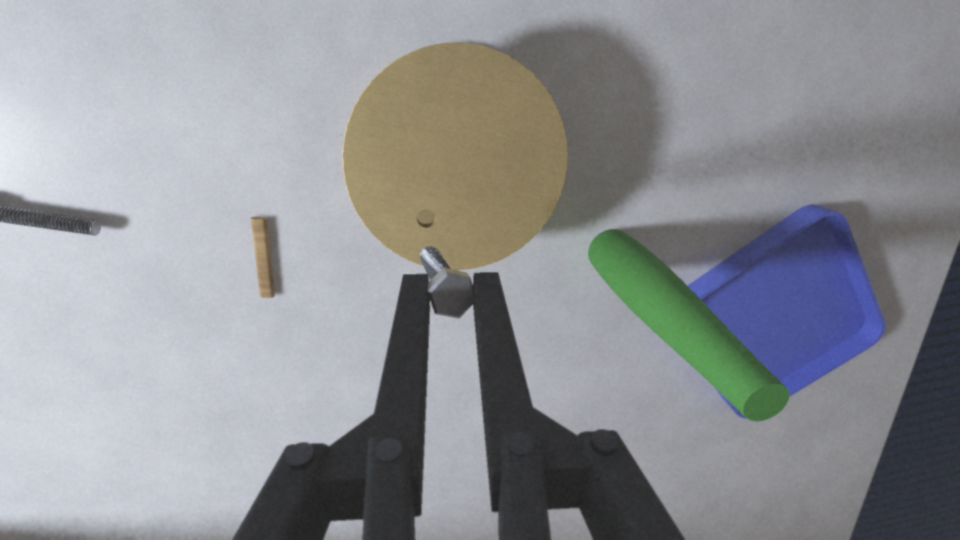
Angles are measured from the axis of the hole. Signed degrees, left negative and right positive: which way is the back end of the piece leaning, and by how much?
+6°

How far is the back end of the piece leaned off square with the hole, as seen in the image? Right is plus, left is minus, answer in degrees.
6°

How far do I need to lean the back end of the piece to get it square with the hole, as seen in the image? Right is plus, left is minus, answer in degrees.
-6°

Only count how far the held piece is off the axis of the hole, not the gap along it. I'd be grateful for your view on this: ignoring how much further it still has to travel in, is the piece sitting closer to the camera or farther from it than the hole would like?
farther

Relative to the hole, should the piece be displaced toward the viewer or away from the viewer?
Toward the viewer

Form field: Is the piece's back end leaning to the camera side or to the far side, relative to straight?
The back end leans 10° to the camera side.
